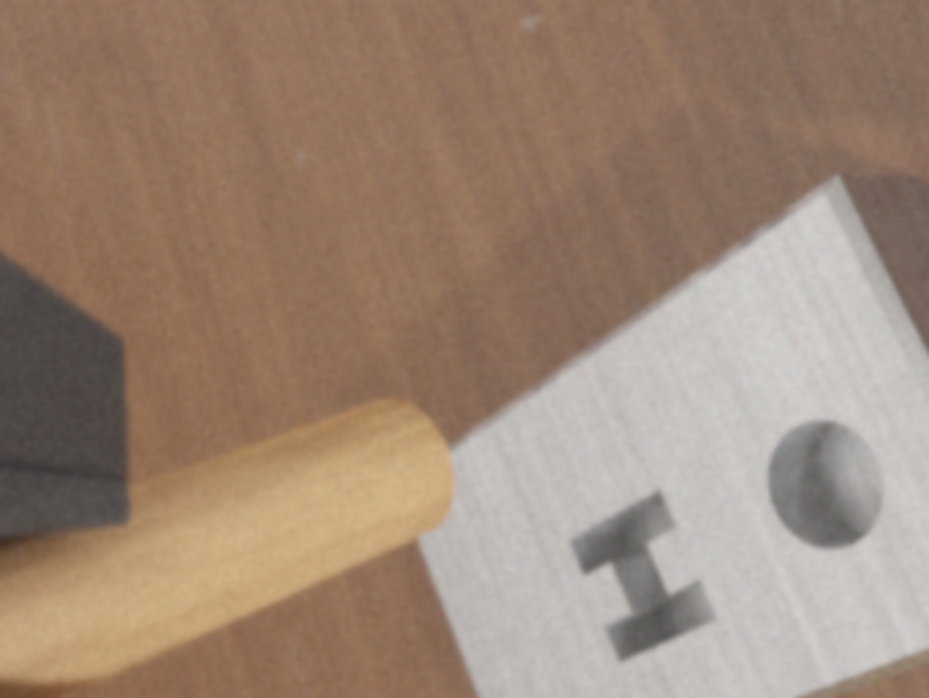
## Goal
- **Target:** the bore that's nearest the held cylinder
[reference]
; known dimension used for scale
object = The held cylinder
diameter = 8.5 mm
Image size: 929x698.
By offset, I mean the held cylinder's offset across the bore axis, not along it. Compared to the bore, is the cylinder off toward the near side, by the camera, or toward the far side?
Toward the near side, 1.5 mm.
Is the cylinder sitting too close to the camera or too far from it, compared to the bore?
Too close
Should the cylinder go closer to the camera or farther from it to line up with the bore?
Farther
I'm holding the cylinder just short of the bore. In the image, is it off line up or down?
up
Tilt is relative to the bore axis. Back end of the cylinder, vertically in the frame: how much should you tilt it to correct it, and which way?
9°, up
